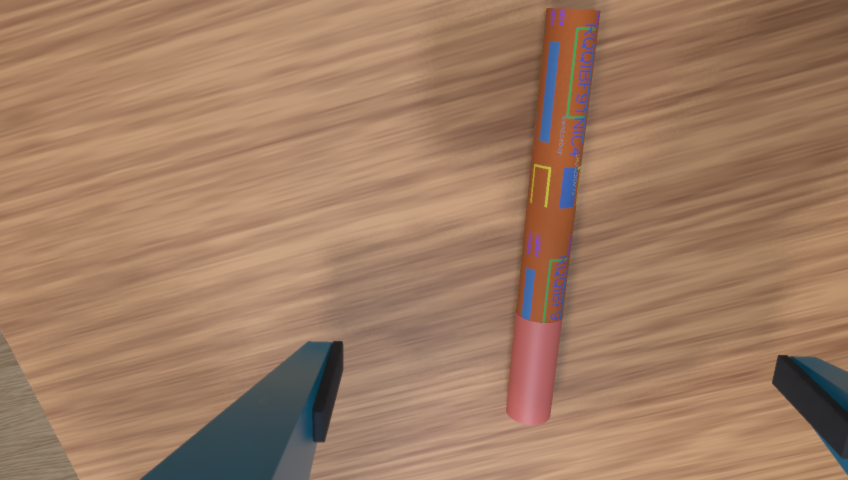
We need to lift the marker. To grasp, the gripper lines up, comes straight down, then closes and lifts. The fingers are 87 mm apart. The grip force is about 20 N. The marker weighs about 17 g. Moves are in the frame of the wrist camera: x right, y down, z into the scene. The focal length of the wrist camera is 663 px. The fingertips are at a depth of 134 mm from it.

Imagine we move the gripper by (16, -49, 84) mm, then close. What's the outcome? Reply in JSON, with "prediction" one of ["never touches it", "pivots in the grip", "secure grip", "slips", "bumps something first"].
{"prediction": "secure grip"}

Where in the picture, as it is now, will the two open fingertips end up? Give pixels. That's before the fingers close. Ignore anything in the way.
(422, 161) and (687, 169)
